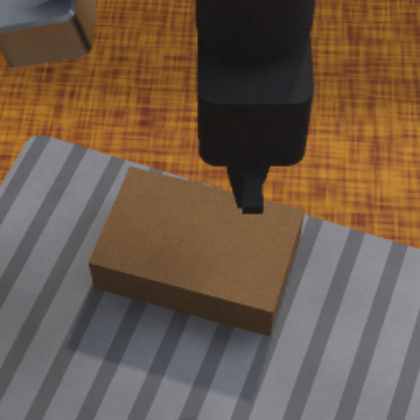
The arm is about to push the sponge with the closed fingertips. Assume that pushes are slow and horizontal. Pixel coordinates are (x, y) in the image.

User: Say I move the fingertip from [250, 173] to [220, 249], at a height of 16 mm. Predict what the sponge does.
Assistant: It slides, and turns clockwise by about 20° (seen from above).

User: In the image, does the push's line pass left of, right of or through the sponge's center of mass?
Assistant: Right of it

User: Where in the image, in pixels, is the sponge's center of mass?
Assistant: [198, 249]

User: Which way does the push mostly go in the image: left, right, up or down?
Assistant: down
